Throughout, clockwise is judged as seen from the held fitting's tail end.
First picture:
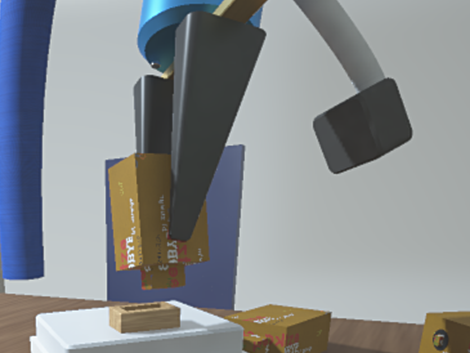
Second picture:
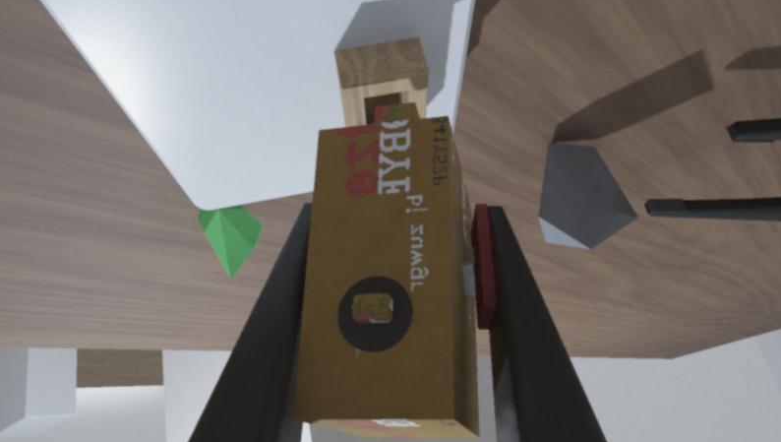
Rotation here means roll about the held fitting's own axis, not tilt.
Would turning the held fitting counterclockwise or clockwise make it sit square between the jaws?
Clockwise
